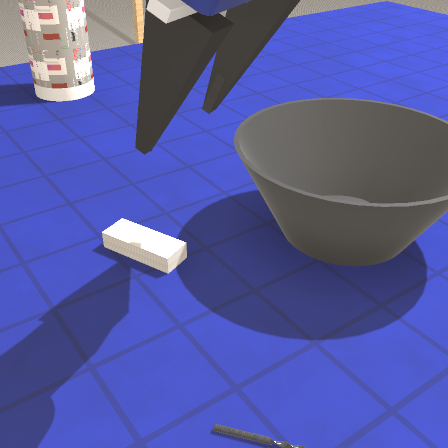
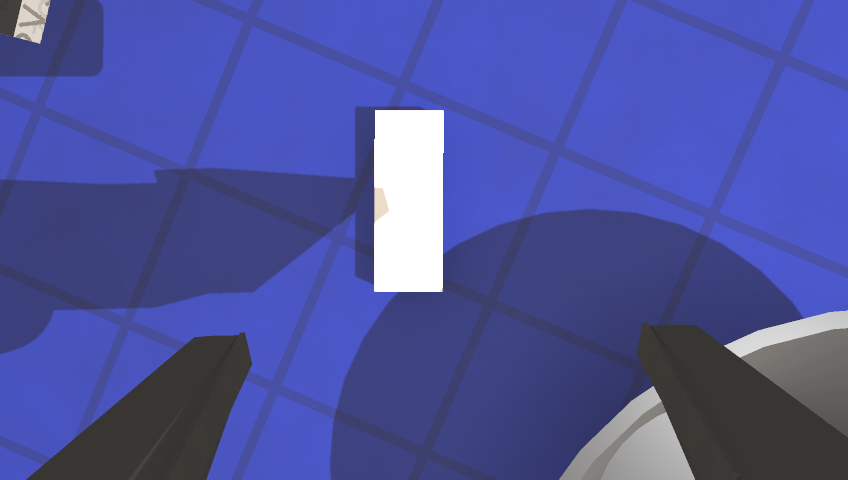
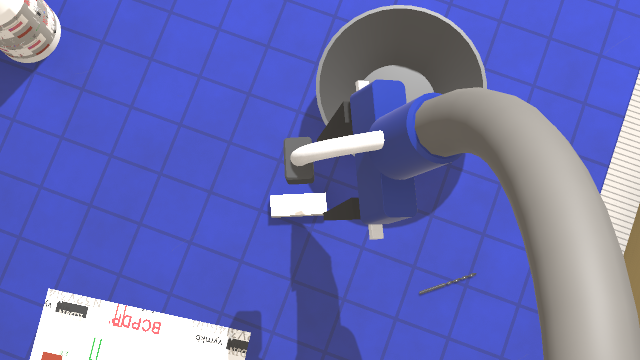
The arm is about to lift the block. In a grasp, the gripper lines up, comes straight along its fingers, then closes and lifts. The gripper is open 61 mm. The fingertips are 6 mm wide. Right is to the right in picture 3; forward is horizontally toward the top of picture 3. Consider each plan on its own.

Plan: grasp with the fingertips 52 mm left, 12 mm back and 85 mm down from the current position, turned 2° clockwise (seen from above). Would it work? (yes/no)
yes

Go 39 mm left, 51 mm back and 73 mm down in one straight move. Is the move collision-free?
Yes.

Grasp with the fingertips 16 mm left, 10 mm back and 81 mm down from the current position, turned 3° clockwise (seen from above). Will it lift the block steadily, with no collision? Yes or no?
No

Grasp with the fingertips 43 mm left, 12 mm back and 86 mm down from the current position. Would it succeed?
Yes.

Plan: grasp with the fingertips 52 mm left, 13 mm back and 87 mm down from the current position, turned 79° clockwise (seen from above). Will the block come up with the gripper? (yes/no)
no

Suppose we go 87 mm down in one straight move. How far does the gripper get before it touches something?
About 45 mm

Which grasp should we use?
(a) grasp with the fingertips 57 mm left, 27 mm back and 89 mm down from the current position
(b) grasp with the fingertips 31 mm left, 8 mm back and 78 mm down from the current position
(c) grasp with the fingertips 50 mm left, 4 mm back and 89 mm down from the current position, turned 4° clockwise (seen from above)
(c)

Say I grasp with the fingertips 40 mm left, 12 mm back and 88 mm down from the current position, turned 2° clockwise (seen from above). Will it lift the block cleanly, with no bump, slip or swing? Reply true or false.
true

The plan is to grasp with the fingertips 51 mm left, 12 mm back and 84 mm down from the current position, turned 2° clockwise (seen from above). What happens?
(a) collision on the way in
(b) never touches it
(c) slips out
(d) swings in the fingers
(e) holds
e

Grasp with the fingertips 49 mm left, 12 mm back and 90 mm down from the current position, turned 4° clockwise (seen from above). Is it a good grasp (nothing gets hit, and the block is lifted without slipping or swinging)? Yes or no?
Yes

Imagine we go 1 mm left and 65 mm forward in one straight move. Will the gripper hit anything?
No.
